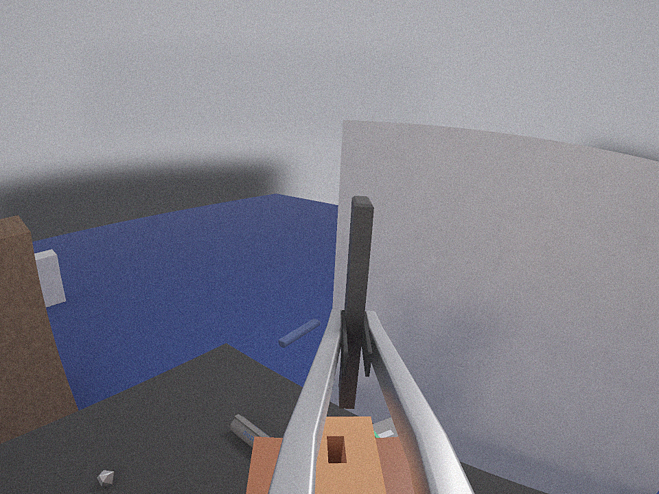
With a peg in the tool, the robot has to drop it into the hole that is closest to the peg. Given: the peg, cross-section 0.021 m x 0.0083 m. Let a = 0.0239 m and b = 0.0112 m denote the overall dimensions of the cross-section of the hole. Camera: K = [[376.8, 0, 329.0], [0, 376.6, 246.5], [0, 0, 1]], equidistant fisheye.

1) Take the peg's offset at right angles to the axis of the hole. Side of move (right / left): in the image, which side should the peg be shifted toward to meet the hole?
Left
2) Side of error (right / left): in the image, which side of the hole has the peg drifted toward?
Right
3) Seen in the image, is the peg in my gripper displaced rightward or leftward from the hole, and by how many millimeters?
Rightward, 2.7 mm
